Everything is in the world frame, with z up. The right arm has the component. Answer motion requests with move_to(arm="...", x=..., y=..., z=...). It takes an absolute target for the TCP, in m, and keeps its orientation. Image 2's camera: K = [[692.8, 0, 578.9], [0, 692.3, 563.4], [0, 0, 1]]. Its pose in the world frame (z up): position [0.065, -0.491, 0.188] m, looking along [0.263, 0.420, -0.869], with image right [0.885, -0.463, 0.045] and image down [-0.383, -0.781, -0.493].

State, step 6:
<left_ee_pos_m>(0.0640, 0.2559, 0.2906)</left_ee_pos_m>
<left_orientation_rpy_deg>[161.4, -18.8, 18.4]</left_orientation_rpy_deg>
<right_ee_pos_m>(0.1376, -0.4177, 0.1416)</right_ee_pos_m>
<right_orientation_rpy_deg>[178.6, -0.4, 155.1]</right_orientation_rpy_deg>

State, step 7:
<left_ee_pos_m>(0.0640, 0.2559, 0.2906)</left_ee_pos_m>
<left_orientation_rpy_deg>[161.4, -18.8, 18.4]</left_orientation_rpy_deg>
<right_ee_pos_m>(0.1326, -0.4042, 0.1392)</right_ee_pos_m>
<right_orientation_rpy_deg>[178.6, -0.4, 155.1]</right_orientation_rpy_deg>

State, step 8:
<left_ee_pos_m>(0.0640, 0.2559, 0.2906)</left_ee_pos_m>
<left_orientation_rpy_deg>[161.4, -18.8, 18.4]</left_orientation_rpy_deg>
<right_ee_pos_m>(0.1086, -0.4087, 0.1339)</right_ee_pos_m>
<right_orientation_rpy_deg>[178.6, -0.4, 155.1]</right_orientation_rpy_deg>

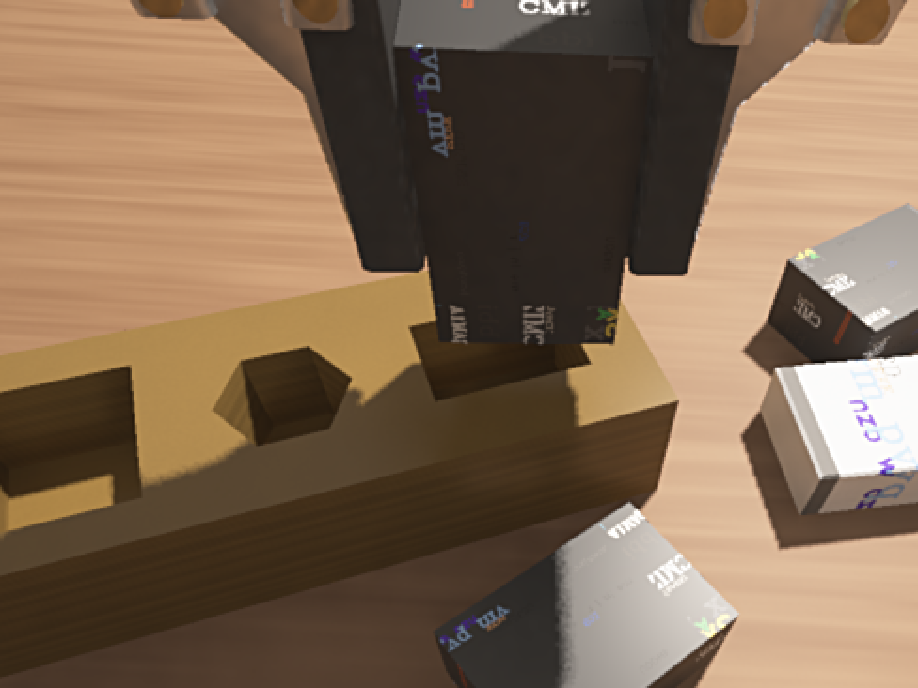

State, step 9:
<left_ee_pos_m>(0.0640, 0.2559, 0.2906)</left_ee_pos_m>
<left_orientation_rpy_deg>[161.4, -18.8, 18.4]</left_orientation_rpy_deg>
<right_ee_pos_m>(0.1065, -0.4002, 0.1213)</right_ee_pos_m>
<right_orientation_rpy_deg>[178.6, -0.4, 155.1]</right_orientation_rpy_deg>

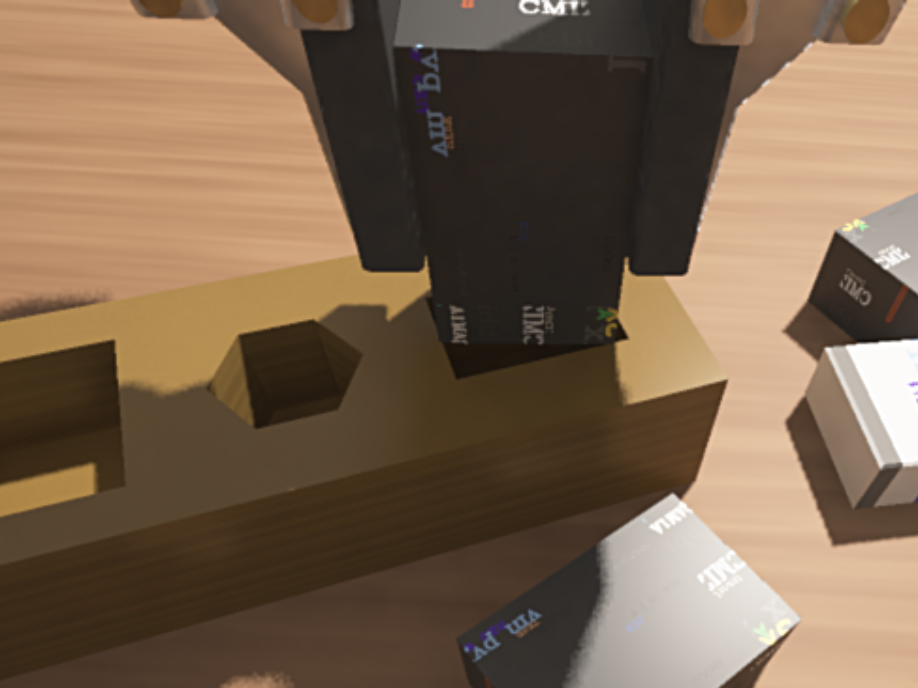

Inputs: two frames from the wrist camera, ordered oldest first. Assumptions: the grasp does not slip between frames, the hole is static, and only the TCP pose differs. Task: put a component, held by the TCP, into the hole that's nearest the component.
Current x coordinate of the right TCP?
0.1065

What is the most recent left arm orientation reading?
[161.4, -18.8, 18.4]

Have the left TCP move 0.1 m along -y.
move_to(arm="left", x=0.0640, y=0.1559, z=0.2906)
